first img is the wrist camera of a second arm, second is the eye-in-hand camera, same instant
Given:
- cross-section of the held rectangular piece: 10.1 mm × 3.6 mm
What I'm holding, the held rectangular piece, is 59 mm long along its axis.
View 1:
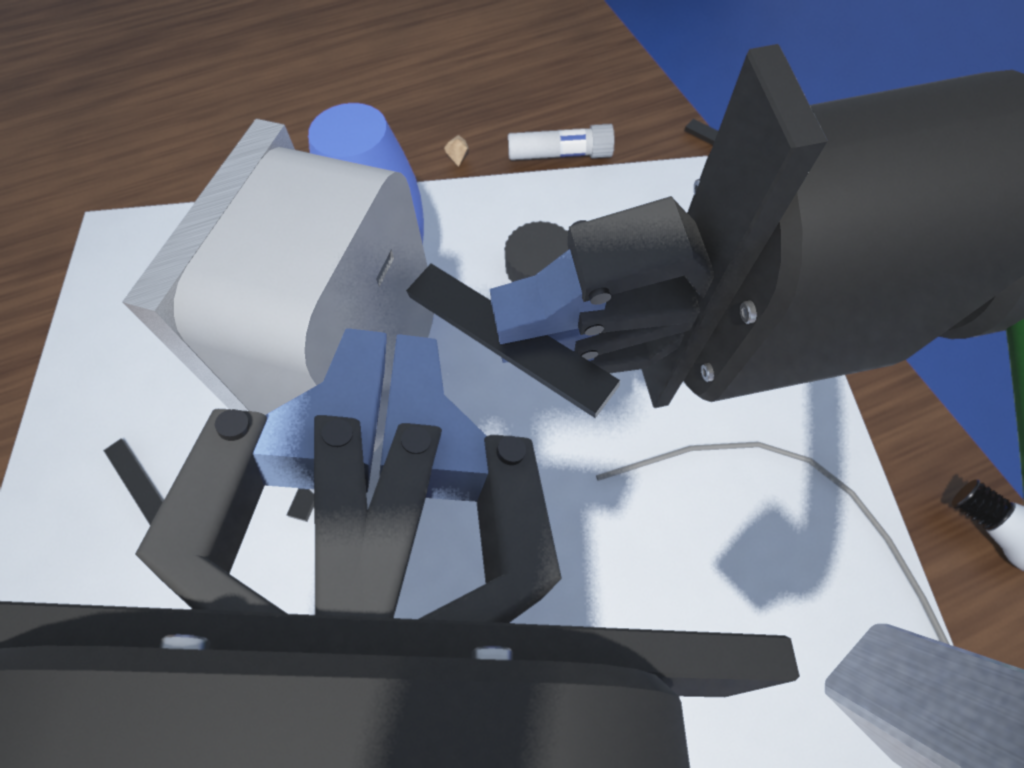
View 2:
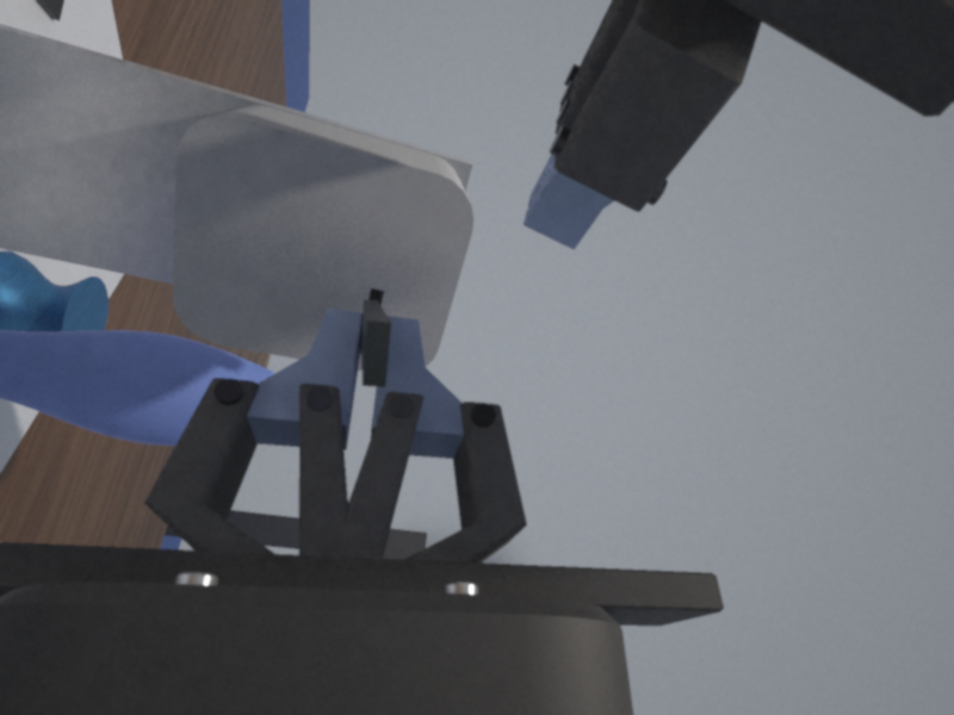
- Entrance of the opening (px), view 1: (385, 268)
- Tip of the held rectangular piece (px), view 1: (420, 280)
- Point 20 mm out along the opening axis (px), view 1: (456, 285)
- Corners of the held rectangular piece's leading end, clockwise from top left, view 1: (430, 262), (433, 270), (409, 297), (406, 290)
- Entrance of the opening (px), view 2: (374, 306)
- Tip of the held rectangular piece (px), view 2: (369, 319)
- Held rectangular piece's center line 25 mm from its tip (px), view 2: (371, 329)
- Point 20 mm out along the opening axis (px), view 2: (369, 338)
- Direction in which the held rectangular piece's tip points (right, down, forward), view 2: [-0.22, -0.16, 0.96]
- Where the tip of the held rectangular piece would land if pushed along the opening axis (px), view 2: (371, 304)
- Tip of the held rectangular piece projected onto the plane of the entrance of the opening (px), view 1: (385, 271)
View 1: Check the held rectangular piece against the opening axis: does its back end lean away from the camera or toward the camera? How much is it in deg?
12 degrees toward
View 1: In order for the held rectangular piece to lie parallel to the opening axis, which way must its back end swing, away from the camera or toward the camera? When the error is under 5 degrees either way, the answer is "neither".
Away
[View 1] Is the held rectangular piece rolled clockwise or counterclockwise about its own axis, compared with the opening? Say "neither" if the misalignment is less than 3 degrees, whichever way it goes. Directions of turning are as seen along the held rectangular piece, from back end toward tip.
Counterclockwise
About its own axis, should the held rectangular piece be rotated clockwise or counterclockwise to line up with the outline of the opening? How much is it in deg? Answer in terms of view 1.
6 degrees clockwise
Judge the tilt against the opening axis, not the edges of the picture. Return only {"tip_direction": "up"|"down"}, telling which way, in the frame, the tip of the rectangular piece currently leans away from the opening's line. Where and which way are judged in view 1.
{"tip_direction": "up"}
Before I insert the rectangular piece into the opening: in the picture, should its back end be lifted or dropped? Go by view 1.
Lifted
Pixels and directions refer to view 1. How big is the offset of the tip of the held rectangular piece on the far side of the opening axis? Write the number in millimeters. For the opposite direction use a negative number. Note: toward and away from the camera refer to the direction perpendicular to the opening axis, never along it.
0.5
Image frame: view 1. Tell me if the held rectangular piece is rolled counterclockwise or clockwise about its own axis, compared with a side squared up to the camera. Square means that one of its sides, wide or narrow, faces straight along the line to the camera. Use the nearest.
Clockwise
